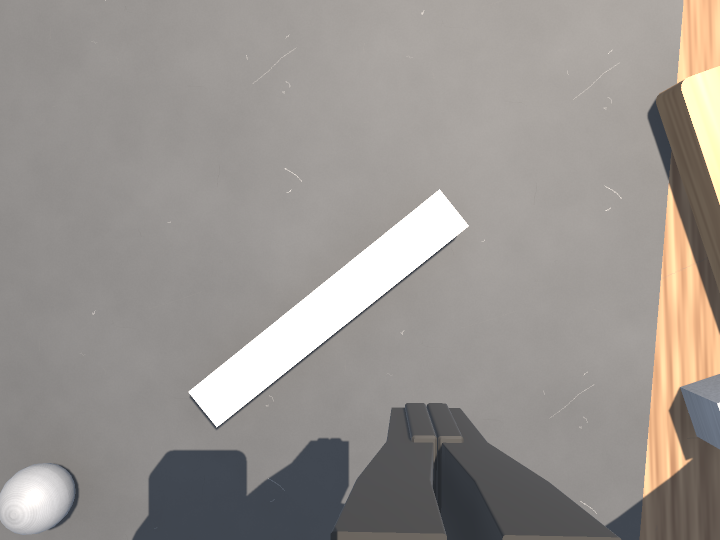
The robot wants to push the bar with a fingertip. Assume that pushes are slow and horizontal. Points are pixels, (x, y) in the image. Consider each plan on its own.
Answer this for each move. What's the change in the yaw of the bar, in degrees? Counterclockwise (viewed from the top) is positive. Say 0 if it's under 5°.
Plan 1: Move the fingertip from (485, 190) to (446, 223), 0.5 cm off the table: 0
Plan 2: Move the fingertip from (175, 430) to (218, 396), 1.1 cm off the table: 0
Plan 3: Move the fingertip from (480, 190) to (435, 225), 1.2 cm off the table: 0
